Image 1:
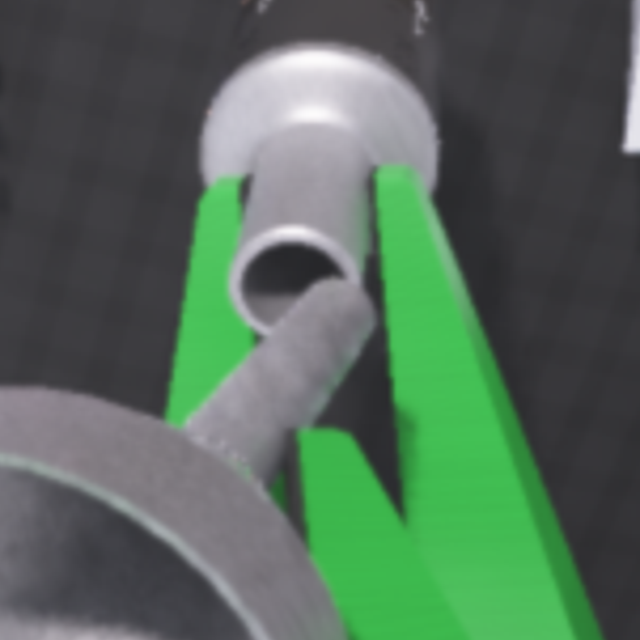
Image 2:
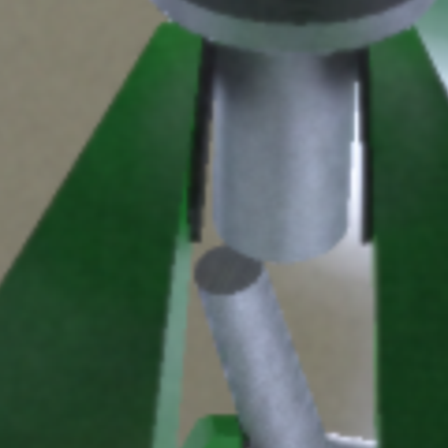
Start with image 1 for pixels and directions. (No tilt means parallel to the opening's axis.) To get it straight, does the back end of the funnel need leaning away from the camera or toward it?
Away from the camera
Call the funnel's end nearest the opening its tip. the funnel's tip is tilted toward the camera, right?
no
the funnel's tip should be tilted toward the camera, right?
yes
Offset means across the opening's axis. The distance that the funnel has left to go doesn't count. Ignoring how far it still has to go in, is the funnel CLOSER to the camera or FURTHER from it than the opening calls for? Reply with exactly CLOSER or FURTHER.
CLOSER
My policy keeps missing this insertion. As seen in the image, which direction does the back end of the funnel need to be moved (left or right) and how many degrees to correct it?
Right, 14 degrees
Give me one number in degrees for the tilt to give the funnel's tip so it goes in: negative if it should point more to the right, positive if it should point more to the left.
+14°
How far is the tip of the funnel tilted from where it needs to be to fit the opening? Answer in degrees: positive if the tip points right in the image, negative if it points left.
+14°
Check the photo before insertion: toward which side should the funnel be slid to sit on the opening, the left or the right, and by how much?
The left, 5 mm
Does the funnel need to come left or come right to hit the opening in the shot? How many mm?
Left, 5 mm
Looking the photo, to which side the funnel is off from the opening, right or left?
Right
